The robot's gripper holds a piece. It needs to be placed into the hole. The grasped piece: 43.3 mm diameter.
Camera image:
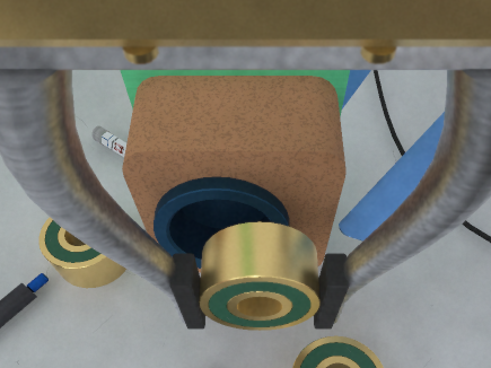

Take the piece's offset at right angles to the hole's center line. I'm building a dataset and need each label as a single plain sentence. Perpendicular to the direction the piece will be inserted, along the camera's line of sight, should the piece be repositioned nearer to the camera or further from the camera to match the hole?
It should be repositioned further from the camera.
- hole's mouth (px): (222, 237)
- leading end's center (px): (259, 258)
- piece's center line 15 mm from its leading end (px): (259, 293)
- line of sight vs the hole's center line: 54°
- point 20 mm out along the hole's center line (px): (220, 279)
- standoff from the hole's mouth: 15.8 mm
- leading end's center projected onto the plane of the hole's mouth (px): (259, 224)
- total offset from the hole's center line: 17.6 mm
